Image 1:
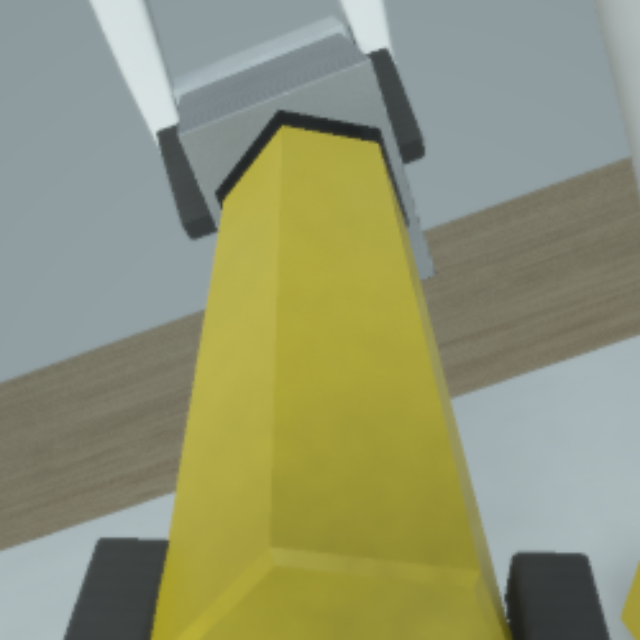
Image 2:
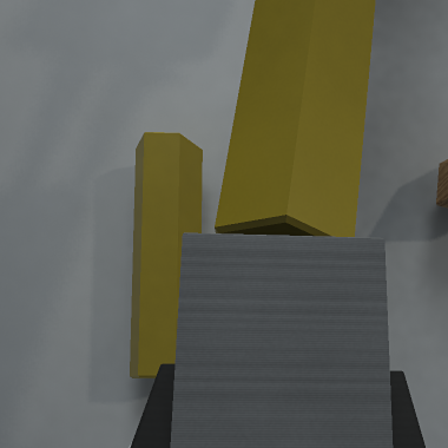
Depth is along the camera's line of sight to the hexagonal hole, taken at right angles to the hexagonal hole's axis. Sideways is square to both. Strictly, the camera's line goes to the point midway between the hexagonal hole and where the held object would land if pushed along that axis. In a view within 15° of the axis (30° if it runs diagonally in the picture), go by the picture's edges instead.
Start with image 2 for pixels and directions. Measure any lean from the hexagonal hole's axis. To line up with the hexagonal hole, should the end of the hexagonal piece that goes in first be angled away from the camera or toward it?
away
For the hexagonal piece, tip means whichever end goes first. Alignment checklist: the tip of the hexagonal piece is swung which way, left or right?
left
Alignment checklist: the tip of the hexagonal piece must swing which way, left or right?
right
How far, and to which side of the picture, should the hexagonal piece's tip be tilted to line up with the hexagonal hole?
6° to the right
